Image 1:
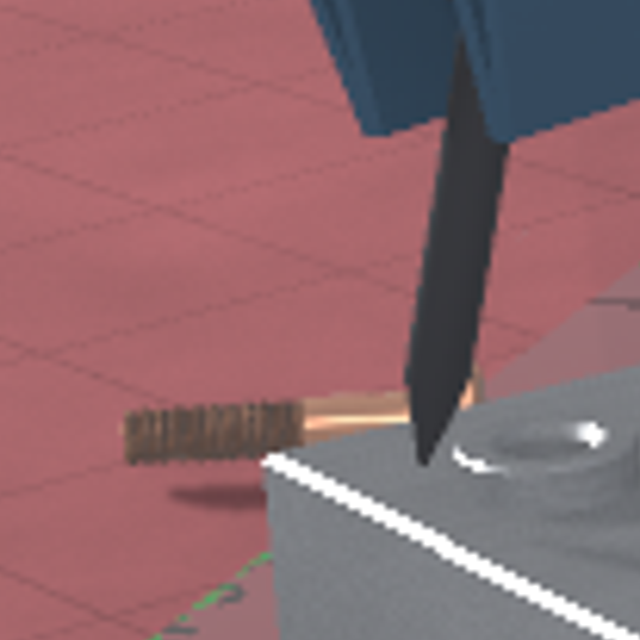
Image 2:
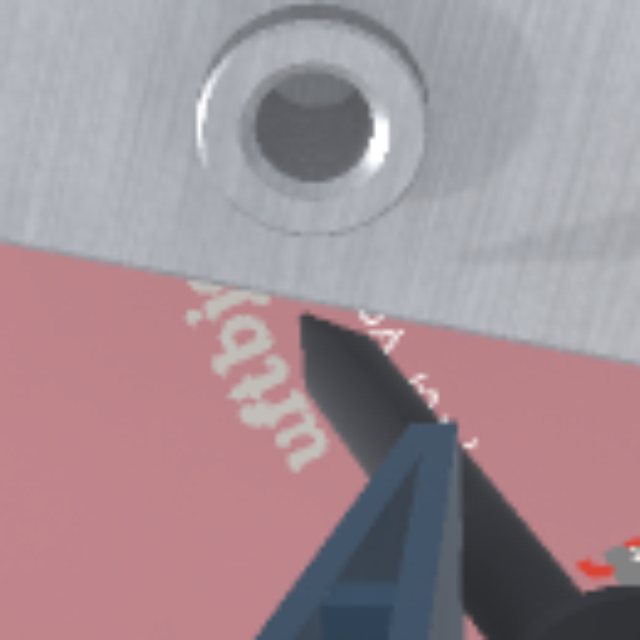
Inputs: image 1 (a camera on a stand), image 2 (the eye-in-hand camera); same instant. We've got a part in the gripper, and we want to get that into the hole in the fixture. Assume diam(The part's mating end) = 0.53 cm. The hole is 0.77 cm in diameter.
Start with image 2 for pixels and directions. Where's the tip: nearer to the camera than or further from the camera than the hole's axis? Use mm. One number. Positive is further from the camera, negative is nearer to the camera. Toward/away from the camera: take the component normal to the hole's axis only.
+13
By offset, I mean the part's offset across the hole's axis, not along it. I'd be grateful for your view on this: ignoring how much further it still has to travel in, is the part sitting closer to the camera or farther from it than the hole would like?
farther
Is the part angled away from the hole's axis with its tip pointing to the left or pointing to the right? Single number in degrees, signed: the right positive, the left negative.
-18.8
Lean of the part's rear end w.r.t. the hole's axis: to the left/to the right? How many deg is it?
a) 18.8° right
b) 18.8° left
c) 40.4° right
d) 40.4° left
a
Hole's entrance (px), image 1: (546, 440)
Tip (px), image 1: (423, 463)
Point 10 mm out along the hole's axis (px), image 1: (536, 321)
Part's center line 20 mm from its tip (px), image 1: (458, 246)
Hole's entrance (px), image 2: (314, 132)
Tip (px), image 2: (304, 318)
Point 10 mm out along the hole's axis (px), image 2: (313, 192)
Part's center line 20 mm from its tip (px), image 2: (414, 460)
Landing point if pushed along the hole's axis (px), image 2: (304, 309)
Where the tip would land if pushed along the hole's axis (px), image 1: (424, 480)
